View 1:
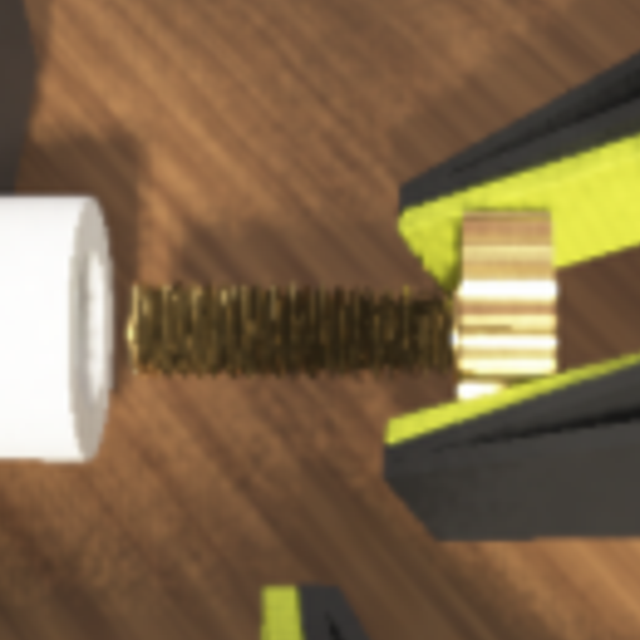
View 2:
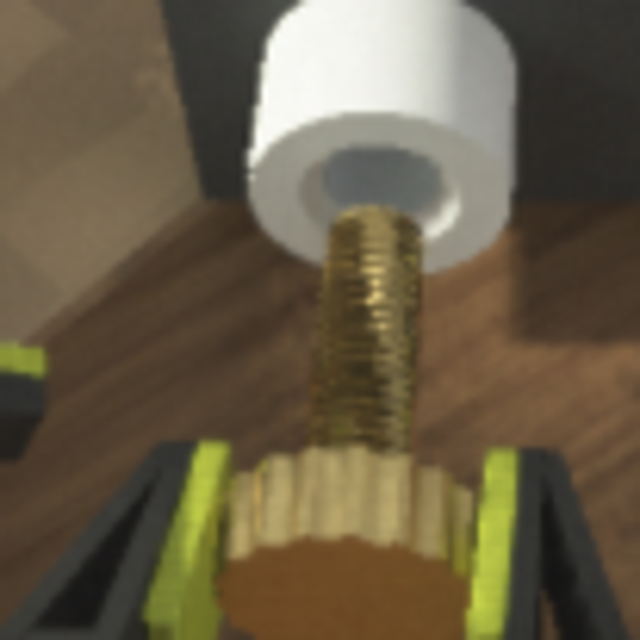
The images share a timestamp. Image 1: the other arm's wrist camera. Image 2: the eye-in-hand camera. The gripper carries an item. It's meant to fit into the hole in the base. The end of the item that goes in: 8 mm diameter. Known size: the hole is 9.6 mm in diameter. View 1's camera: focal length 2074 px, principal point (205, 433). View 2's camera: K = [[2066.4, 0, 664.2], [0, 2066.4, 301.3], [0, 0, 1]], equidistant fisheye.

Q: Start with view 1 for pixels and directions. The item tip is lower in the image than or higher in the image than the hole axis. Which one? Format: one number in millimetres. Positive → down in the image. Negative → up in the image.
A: 0.0
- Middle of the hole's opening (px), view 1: (90, 329)
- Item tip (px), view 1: (136, 329)
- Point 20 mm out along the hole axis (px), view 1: (339, 332)
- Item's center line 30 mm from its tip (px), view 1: (514, 334)
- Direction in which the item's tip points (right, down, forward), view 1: [-0.99, -0.02, 0.13]
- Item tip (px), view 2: (376, 234)
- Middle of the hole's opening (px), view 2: (379, 197)
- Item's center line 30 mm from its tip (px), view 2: (349, 569)
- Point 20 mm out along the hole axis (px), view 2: (362, 407)
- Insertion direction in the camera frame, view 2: [-0.02, -0.81, 0.59]
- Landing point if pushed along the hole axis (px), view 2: (379, 197)
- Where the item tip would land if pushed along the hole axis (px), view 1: (90, 329)
